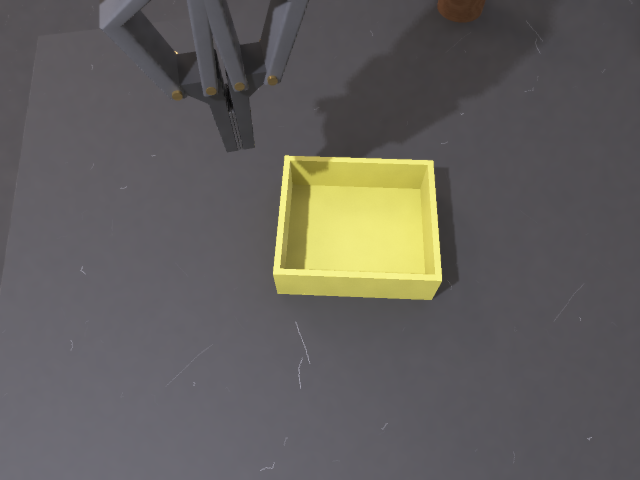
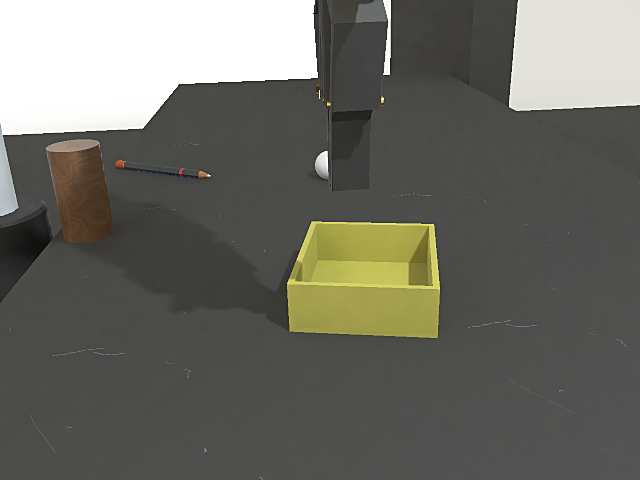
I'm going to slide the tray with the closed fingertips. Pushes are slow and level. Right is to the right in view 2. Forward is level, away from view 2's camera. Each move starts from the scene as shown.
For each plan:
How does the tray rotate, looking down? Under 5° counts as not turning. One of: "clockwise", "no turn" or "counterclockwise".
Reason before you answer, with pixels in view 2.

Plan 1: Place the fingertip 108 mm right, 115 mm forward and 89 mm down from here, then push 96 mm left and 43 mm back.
Center of mass: (367, 279)
Path: (486, 246) to (363, 274)
Looking along the push, its line passes 6 mm right of the center of mass.
Pushing on the right turns it counterclockwise.
Answer: counterclockwise

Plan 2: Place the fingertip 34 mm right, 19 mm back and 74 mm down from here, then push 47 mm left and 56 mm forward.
Center of mass: (367, 279)
Path: (413, 323) to (326, 279)
Looking along the push, its line passes 42 mm left of the center of mass.
Pushing on the left turns it clockwise.
Answer: clockwise

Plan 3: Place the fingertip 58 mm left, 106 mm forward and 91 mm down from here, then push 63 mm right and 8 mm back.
Center of mass: (367, 279)
Path: (266, 259) to (352, 262)
Looking along the push, its line passes 28 mm left of the center of mass.
Pushing on the left turns it clockwise.
Answer: clockwise

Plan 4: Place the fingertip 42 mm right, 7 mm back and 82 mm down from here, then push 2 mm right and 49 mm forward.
Center of mass: (367, 279)
Path: (423, 324) to (415, 285)
Looking along the push, its line passes 30 mm right of the center of mass.
Pushing on the right turns it counterclockwise.
Answer: counterclockwise

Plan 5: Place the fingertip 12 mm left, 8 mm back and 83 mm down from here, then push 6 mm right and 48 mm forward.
Center of mass: (367, 279)
Path: (330, 328) to (339, 289)
Looking along the push, its line passes 16 mm left of the center of mass.
Pushing on the left turns it clockwise.
Answer: clockwise

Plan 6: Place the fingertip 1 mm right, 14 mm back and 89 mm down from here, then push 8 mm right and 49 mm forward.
Center of mass: (367, 279)
Path: (352, 343) to (361, 301)
Looking along the push, its line passes 1 mm left of the center of mass.
That leaves almost no lever to turn it.
Answer: no turn
